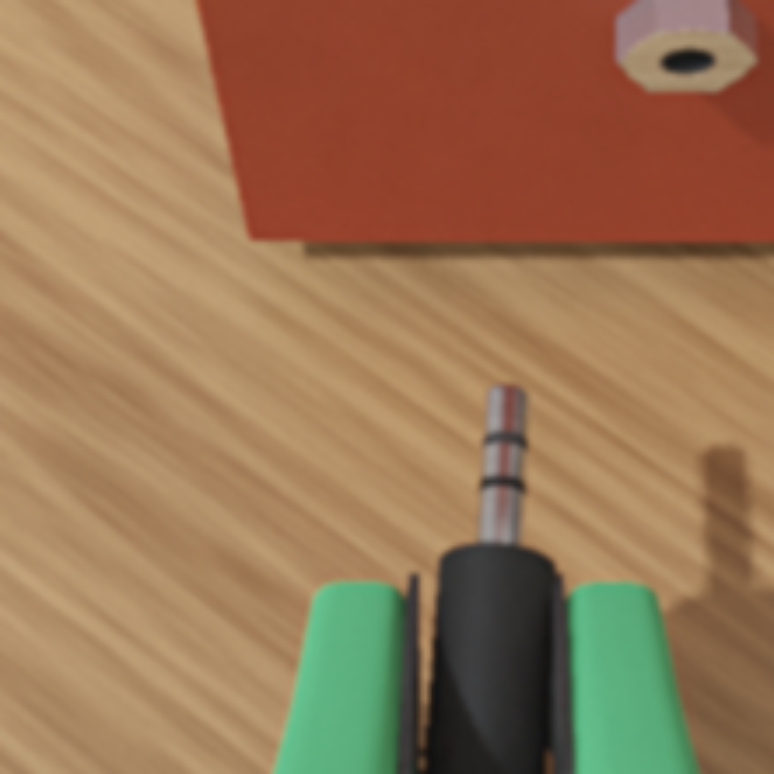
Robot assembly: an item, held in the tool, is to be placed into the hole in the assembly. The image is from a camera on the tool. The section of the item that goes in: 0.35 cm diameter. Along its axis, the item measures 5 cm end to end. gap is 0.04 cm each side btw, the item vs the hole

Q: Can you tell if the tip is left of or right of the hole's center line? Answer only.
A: Left

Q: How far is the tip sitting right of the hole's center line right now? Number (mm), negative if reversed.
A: -13.9

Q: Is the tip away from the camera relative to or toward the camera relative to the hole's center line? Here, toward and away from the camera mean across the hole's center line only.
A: Away

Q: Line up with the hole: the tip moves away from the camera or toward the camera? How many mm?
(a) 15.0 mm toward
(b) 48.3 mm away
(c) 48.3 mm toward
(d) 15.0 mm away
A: a

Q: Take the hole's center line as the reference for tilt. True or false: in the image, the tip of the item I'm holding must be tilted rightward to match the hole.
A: False

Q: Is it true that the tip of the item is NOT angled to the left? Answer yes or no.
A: yes

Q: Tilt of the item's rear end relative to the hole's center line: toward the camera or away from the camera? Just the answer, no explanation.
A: Toward

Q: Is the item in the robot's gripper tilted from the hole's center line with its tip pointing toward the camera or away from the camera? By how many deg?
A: Away, 7°

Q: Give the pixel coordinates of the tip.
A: (508, 390)

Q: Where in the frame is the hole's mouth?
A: (687, 61)

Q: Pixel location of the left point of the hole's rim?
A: (658, 62)

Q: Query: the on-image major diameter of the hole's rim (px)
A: 58 px

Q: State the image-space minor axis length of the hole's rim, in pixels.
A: 28 px

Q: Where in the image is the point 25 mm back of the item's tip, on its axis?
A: (487, 716)

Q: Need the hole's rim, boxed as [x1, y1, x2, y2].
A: [659, 47, 716, 75]

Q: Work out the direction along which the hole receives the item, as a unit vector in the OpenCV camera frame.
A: [0.00, -0.88, 0.48]

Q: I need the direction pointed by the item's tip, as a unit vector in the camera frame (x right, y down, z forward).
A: [0.06, -0.82, 0.57]

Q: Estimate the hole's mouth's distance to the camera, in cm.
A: 16.4 cm

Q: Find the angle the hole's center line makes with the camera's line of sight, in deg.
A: 61°

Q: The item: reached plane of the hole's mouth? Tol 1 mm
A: No

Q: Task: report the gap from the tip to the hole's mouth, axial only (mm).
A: 19.6 mm

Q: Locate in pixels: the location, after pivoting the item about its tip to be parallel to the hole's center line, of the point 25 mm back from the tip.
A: (510, 728)

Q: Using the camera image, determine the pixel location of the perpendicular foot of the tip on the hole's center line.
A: (700, 309)

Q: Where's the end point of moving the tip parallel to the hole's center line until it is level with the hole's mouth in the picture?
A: (507, 157)
